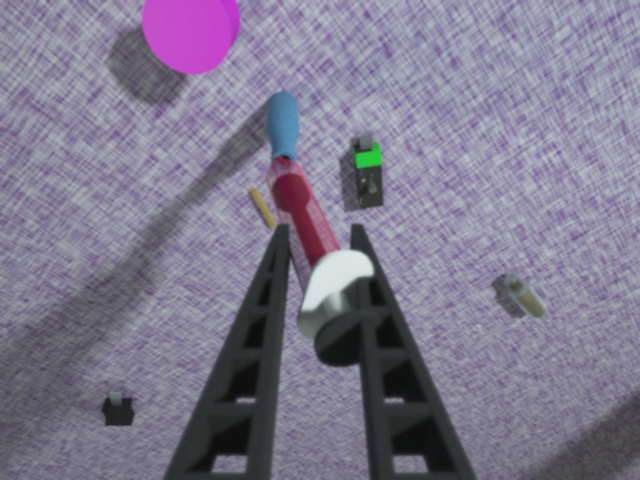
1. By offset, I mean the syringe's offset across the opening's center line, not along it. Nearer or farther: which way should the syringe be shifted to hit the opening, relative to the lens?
Farther
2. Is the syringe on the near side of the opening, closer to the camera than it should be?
Yes
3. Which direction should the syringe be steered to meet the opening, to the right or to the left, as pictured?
It should be steered to the right.
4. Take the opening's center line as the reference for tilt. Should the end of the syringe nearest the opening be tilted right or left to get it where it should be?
right
